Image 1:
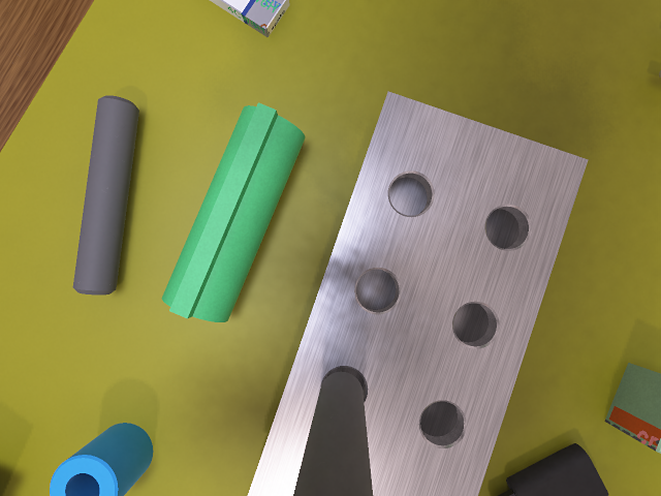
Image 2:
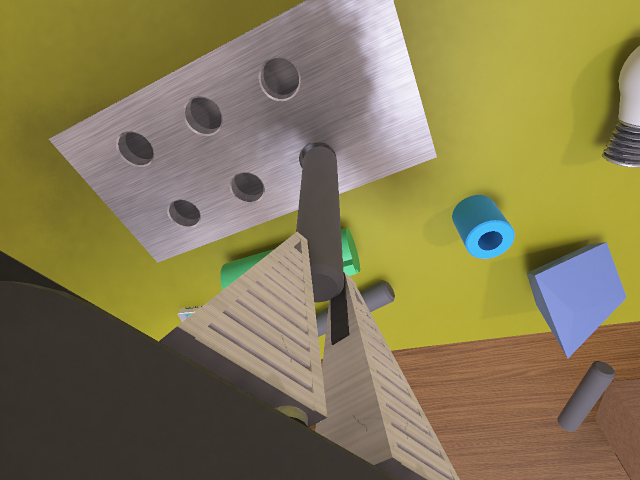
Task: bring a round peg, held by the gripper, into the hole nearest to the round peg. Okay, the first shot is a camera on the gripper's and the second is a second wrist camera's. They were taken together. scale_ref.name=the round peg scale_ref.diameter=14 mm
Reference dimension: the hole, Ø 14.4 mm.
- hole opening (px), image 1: (344, 389)
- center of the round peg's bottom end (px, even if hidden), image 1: (341, 392)
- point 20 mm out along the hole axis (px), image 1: (346, 414)
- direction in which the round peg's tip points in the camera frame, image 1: [0.05, 0.05, 1.00]
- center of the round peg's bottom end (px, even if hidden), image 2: (320, 160)
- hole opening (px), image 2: (317, 159)
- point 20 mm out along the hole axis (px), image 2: (315, 180)
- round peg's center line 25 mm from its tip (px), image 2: (319, 191)
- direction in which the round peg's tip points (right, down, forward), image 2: [0.01, -0.62, 0.79]
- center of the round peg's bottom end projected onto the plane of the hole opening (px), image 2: (320, 160)
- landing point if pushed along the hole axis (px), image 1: (341, 391)

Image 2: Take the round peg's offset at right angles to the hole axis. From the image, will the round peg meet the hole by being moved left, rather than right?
Yes

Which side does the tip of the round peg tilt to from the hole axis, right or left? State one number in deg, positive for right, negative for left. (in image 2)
-1

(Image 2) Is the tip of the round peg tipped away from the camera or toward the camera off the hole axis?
toward

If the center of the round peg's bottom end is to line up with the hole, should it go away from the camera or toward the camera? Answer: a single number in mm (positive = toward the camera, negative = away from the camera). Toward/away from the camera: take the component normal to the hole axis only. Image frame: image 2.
+0.2
